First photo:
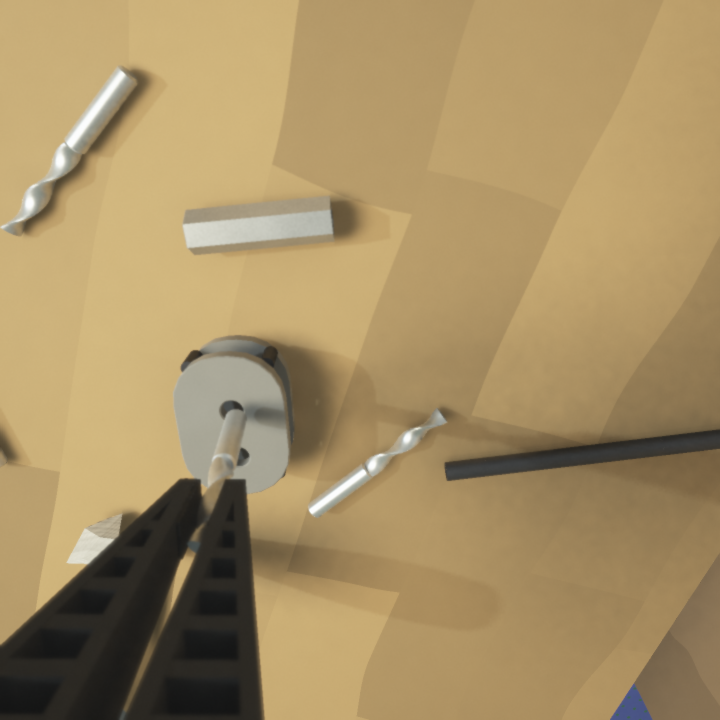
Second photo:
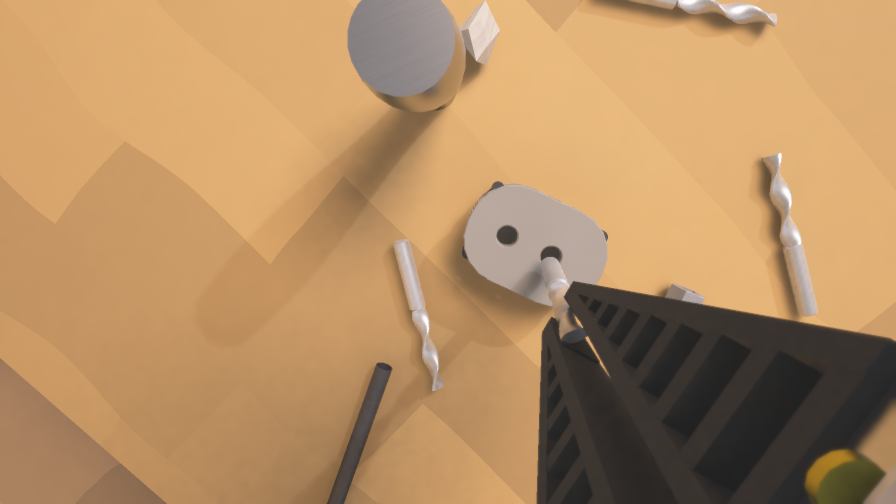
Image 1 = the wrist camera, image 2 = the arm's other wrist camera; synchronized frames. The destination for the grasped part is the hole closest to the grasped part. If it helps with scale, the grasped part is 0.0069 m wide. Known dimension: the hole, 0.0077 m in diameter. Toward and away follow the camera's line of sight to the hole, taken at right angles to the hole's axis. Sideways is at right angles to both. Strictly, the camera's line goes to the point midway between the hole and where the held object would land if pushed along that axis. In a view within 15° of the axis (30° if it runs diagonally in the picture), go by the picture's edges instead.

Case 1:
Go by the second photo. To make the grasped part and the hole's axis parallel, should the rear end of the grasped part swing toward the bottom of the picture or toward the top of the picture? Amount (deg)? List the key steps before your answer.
Leading end at (549, 265)
50 mm back along its center line: (567, 313)
If it were straight, that would be at (572, 304)
The difference has a component of 9.1 px toward the bottom of the picture
At about 3.67 px/mm, that's 9.1 / 3.67 = 2.5 mm
Its rear end leans asin(2.5 / 50) = 3° that way, so its leading end points toward the top of the picture
Answer: 3° up

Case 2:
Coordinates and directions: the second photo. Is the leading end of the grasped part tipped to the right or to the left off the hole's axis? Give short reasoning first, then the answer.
Leading end at (549, 265)
50 mm back along its center line: (567, 313)
If it were straight, that would be at (572, 304)
The difference has a component of 5.1 px to the left
At about 3.85 px/mm, that's 5.1 / 3.85 = 1.3 mm
Its rear end leans asin(1.3 / 50) = 1° that way, so its leading end points to the right
Answer: right

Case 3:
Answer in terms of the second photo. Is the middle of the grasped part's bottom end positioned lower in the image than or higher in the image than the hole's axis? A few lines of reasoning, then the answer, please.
Leading end at (549, 265), hole at (551, 256)
Gap along the axis ≈ 5.0 mm
Pushed straight in, it lands at (548, 262)
Its miss has a component of 6.1 px toward the bottom of the picture
Scale that way ≈ 2.67 px/mm
Offset = 6.1 / 2.67 = 2.3 mm
Answer: lower

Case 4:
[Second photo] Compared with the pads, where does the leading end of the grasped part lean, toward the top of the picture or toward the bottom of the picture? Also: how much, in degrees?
3° up
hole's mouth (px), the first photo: (231, 411)
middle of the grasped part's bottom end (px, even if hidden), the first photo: (236, 417)
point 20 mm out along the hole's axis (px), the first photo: (219, 440)
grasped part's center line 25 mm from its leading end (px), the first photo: (225, 457)
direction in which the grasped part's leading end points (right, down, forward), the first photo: [-0.07, -0.37, 0.93]
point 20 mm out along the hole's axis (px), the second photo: (558, 268)
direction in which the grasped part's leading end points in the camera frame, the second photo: [0.09, -0.23, 0.97]
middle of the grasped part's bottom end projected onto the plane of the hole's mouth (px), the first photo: (239, 410)

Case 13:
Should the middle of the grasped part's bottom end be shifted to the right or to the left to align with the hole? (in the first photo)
left

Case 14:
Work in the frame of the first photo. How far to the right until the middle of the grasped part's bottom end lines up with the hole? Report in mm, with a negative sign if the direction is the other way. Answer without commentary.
-2.2
